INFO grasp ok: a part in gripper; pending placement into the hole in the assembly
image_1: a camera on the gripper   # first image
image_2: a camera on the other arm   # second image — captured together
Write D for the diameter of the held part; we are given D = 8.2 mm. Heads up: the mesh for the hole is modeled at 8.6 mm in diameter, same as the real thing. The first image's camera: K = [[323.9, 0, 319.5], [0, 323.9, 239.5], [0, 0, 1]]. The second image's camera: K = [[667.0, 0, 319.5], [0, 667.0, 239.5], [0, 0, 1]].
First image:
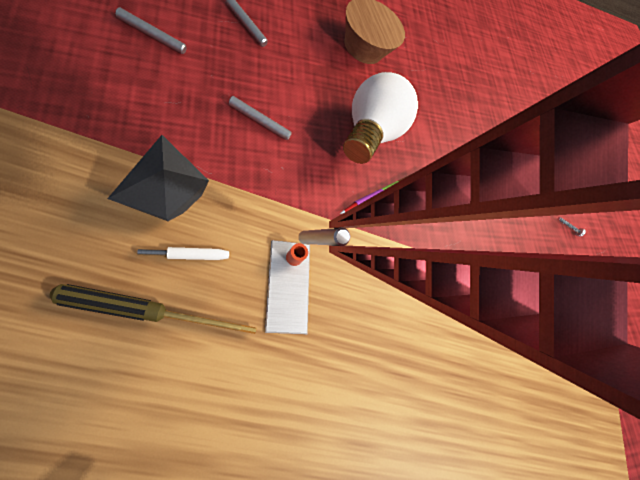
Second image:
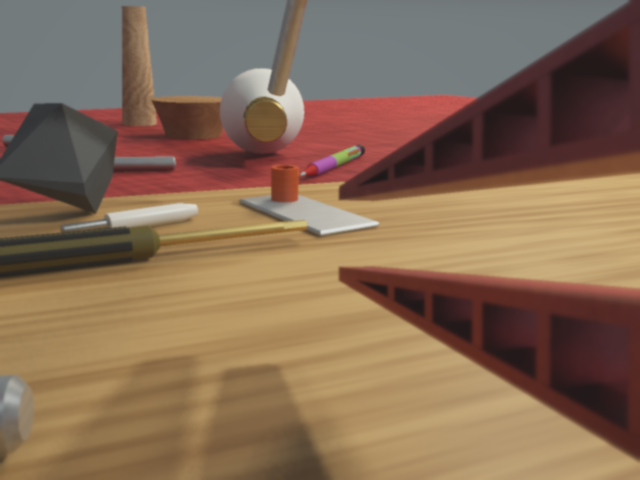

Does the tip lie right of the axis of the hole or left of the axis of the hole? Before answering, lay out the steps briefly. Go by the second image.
Tip at (275, 93), hole at (285, 167)
Gap along the axis ≈ 33.5 mm
Pushed straight in, it lands at (275, 168)
Its miss has a component of 9.8 px left
Scale that way ≈ 2.18 px/mm
Offset = 9.8 / 2.18 = 4.5 mm
Answer: left
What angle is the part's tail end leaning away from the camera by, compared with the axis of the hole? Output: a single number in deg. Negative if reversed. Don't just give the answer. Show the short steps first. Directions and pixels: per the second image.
If it were straight, the part would be seen about 86° from end-on
It's seen about 72° from end-on
Its tail end leans 86 - 72 = 14° towards the camera, so its tip points away from the camera
Answer: -14
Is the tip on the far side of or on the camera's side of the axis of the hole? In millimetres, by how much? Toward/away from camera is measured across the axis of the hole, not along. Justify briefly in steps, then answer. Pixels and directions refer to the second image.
The second image: tip at (275, 93), hole at (285, 167)
The first image: tip at (304, 237), hole at (299, 251)
Let g be the gap along the axis, d the offset away from the second image's camera, and s the offset to the right in the second image
s ≈ -4.5 mm
In the second image it looks 32.2 mm out along the axis: 0.98 g + 0.18 d = 32.2
In the first image it looks 8.3 mm out along the axis: 0.39 g + 0.92 d + 0.1 s = 8.3
Solving: g = 33.7 mm, d = -4.8 mm
Answer: camera's side, 4.8 mm
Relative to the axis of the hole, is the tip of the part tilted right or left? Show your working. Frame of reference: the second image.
Tip at (275, 93)
30 mm back along its center line: (291, 26)
If it were straight, that would be at (276, 22)
The difference has a component of 15.3 px right
At about 2.36 px/mm, that's 15.3 / 2.36 = 6.5 mm
Its tail end leans asin(6.5 / 30) = 13° that way, so its tip points left
Answer: left
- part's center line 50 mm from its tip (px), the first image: (337, 236)
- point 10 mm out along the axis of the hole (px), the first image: (303, 247)
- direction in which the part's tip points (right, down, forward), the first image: [-0.35, 0.00, 0.94]
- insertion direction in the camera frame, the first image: [-0.32, 0.32, 0.89]
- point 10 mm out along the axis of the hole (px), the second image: (285, 145)
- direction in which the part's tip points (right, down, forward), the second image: [-0.25, 0.84, 0.48]
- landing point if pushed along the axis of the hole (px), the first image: (290, 252)
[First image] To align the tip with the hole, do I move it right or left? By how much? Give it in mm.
right, 6.2 mm
